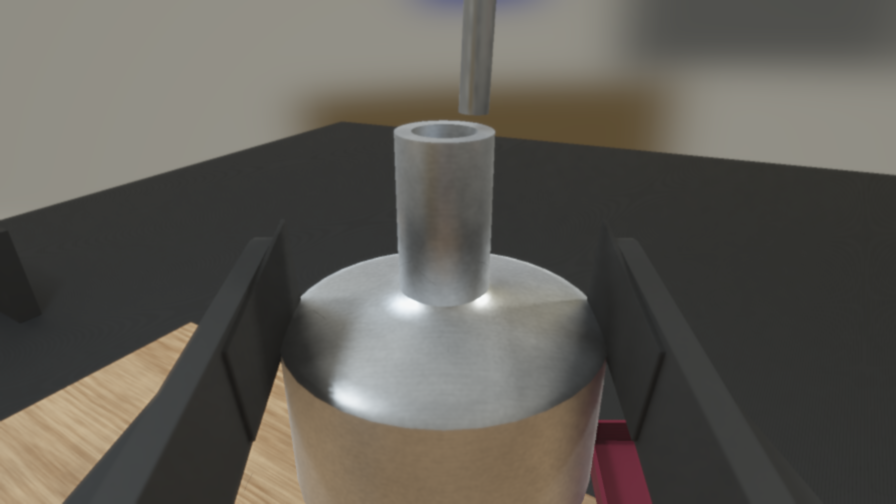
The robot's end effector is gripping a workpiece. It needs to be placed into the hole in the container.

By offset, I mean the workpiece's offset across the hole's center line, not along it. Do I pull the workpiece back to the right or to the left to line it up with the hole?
left
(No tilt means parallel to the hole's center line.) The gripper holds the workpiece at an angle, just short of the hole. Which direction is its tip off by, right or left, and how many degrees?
Left, 2 degrees
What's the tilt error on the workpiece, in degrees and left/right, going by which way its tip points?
2° left
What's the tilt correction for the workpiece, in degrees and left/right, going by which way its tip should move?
2° right
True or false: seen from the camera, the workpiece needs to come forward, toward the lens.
True
